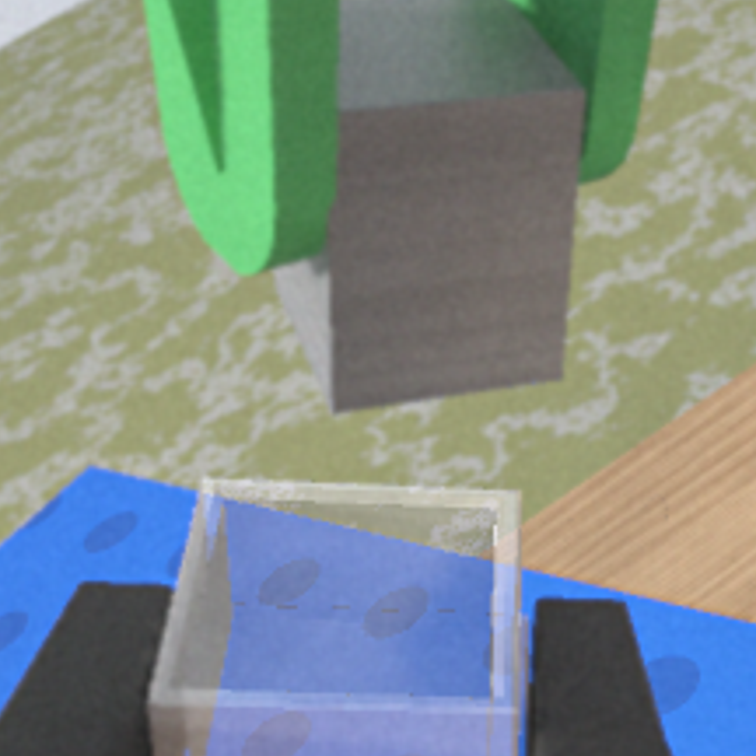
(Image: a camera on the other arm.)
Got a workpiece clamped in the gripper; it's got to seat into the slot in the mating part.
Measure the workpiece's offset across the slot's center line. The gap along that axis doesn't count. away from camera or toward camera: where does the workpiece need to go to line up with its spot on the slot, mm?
toward camera, 12.5 mm
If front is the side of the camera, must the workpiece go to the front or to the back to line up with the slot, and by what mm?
To the front, 12.5 mm.
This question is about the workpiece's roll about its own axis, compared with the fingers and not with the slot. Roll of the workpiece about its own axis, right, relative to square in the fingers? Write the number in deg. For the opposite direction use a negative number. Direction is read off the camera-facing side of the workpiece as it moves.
-15
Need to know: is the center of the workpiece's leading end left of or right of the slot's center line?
Right
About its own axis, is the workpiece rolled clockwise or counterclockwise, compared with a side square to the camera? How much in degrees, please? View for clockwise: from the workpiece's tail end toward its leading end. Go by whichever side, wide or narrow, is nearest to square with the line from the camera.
Counterclockwise, 17 degrees
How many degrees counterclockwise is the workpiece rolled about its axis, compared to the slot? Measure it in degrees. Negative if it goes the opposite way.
19
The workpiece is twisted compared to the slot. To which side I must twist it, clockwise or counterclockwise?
Clockwise
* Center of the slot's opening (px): [350, 585]
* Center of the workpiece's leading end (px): [415, 334]
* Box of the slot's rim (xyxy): [181, 490, 497, 690]
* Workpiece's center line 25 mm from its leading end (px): [419, 56]
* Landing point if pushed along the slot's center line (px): [414, 494]
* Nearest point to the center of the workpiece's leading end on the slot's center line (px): [347, 419]
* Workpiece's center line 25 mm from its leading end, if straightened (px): [419, 56]
